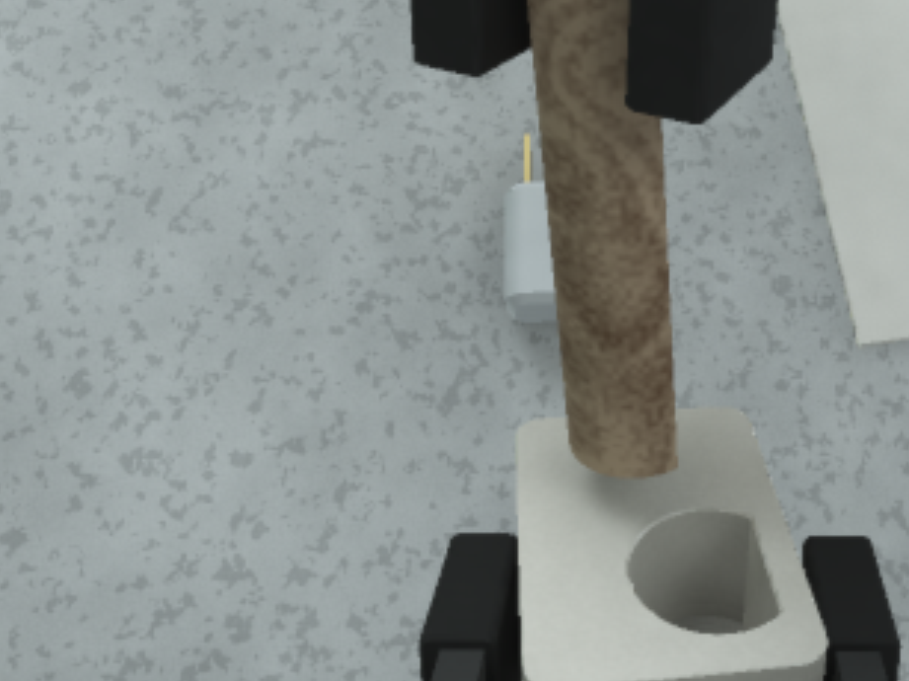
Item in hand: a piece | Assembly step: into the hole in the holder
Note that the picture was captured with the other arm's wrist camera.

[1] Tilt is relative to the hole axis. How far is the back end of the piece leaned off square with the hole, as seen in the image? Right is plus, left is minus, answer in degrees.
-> -4°
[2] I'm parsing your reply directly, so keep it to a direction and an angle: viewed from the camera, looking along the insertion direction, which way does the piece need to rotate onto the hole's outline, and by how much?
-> counterclockwise 7°
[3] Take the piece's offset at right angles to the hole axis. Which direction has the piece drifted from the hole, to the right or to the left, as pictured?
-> It has drifted to the left.
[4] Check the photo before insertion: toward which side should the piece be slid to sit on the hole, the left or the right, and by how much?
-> The right, 9.3 mm
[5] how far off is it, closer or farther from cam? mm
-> farther, 13.8 mm
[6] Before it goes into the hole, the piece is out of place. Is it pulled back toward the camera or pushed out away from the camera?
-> Pushed out
